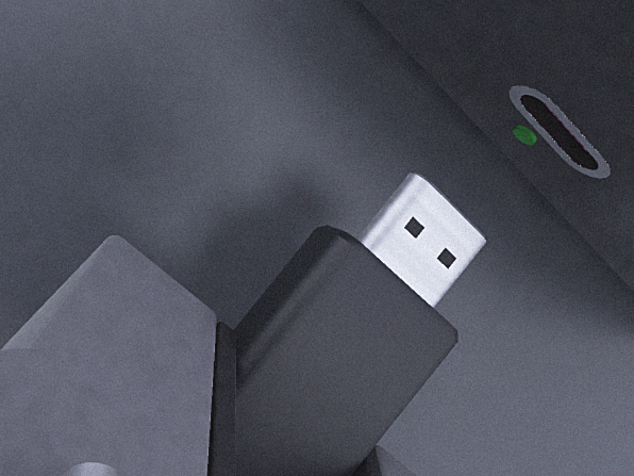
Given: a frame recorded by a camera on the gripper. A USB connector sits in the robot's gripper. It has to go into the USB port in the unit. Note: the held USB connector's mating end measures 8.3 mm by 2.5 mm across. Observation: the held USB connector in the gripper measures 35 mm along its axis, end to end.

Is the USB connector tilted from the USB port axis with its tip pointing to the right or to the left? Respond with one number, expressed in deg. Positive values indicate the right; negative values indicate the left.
-0.7
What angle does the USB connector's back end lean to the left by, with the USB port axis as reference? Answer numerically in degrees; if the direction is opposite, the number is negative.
-0.7
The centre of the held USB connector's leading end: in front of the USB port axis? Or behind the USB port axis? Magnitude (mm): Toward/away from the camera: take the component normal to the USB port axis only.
2.3 mm in front
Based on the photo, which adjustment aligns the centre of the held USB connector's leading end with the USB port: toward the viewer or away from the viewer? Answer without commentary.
Away
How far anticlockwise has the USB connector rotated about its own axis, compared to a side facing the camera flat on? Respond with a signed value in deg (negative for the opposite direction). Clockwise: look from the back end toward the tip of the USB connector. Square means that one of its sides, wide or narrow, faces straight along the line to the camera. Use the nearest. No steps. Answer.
-28.1
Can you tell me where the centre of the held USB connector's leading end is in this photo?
(449, 206)
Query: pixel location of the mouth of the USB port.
(559, 132)
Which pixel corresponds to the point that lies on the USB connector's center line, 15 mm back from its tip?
(324, 362)
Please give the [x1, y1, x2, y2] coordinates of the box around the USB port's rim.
[520, 94, 599, 169]
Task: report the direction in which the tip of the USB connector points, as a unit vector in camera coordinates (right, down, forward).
[0.63, -0.78, 0.02]
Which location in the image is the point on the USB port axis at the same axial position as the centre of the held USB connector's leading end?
(475, 235)
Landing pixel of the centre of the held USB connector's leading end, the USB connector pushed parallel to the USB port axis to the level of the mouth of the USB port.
(536, 100)
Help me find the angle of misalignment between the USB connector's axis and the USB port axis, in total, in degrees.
0.7
